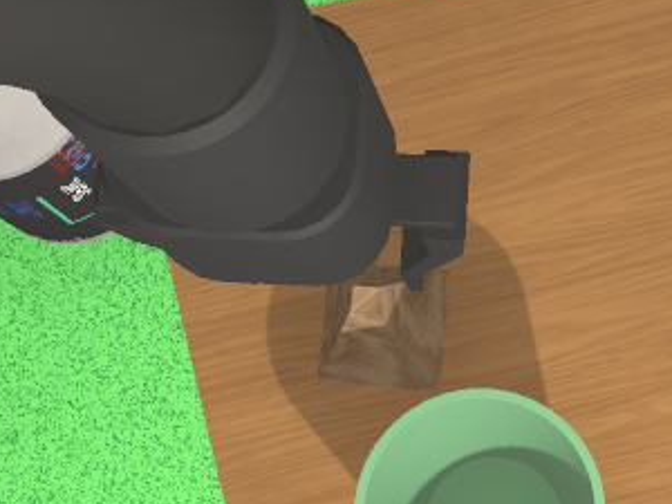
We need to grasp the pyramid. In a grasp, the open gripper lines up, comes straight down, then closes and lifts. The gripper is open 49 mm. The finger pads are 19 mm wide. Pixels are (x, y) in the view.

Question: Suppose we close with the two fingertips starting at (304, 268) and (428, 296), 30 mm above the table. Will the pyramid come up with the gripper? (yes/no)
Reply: yes
